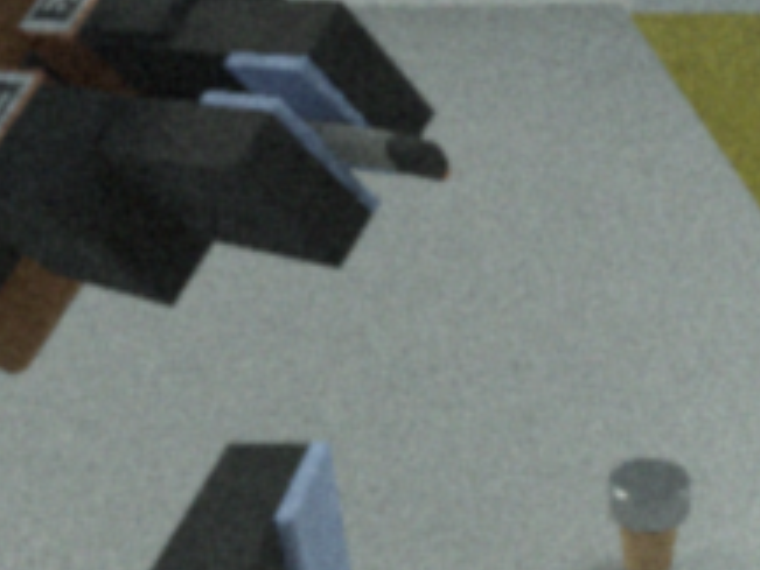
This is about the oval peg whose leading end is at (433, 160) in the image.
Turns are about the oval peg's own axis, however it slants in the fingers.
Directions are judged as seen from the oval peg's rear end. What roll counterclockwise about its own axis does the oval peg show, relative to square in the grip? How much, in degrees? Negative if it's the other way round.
-8
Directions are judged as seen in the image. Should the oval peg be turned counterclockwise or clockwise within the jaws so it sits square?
Clockwise
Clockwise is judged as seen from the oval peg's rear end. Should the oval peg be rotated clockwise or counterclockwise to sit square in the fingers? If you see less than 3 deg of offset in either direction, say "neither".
Counterclockwise
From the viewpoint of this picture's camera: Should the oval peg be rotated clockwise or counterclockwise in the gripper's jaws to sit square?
Clockwise
